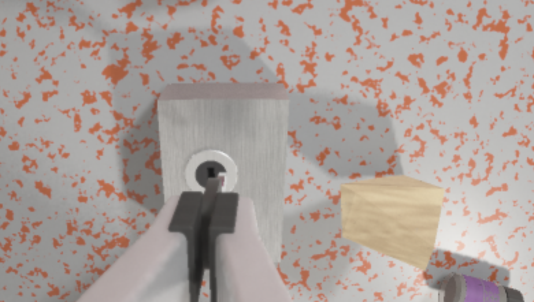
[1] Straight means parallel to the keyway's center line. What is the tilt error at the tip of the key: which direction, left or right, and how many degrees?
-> Right, 3°

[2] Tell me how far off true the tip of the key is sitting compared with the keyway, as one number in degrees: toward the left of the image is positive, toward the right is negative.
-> -3°

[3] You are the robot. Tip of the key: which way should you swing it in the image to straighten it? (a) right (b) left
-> b

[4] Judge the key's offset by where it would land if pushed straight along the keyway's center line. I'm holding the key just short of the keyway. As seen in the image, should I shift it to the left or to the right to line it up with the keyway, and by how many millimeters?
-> To the left, 5 mm

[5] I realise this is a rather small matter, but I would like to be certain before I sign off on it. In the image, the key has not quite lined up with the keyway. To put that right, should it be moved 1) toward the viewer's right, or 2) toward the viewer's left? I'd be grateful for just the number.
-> 2

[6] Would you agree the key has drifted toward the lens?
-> Yes

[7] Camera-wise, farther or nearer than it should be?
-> Nearer
